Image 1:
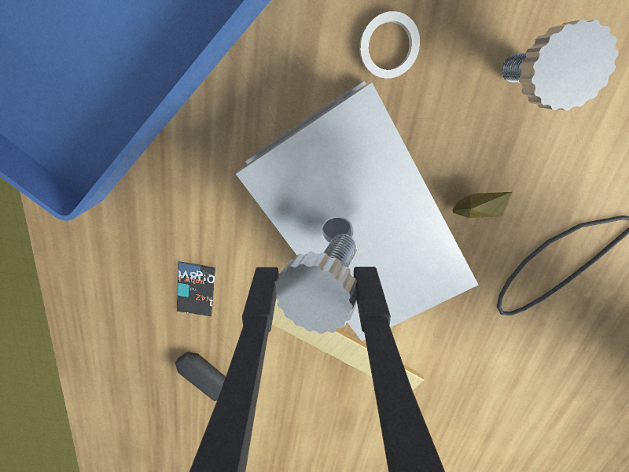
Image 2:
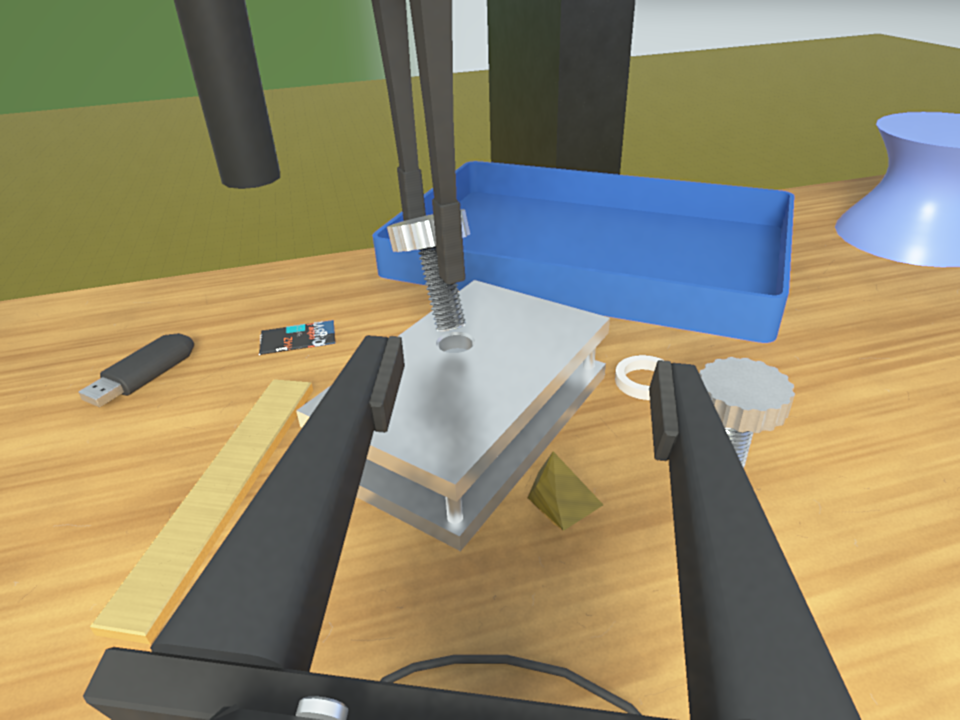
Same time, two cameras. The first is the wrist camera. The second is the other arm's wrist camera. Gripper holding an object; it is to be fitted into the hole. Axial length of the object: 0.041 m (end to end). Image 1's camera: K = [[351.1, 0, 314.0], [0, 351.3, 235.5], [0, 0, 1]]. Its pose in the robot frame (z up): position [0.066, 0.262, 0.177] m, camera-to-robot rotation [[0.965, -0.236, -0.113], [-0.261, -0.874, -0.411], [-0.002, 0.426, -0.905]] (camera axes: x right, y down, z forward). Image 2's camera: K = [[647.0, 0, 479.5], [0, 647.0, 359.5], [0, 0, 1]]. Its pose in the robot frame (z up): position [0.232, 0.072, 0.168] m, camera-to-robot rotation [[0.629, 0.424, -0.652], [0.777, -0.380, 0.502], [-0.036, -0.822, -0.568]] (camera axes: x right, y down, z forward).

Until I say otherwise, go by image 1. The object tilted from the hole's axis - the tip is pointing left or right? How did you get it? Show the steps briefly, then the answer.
Tip at (344,245)
30 mm back along its center line: (322,282)
If it were straight, that would be at (350,282)
The difference has a component of 28.0 px left
At about 2.73 px/mm, that's 28.0 / 2.73 = 10.3 mm
Its tail end leans asin(10.3 / 30) = 20° that way, so its tip points right
=> Right
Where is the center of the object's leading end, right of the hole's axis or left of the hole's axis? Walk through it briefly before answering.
Tip at (344,245), hole at (336,231)
Gap along the axis ≈ 9.2 mm
Pushed straight in, it lands at (342,236)
Its miss has a component of 5.3 px right
Scale that way ≈ 2.17 px/mm
Offset = 5.3 / 2.17 = 2.4 mm
=> Right
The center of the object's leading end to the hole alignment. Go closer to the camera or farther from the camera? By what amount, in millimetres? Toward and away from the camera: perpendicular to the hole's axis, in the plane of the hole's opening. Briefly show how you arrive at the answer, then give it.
Image 1: tip at (344,245), hole at (336,231)
Image 2: tip at (451,326), hole at (455,342)
Let g be the gap along the axis, d the offset away from image 1's camera, and s the offset to the right in image 1
s ≈ 2.4 mm
In image 1 it looks 6.3 mm out along the axis: 0.42 g + 0.91 d - 0.02 s = 6.3
In image 2 it looks 5.9 mm out along the axis: 0.84 g - 0.27 d - 0.47 s = 5.9
Solving: g = 9.2 mm, d = 2.7 mm
=> Closer, 2.7 mm
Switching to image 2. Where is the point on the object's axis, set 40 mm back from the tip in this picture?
(426,221)
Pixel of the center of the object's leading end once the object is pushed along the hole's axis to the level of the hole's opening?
(452,347)
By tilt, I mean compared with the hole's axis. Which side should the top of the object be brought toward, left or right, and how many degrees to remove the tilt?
Right, 9°
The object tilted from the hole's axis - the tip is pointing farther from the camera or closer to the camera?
Closer
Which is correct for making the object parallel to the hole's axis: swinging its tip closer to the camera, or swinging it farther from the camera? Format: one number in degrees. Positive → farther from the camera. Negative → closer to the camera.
18
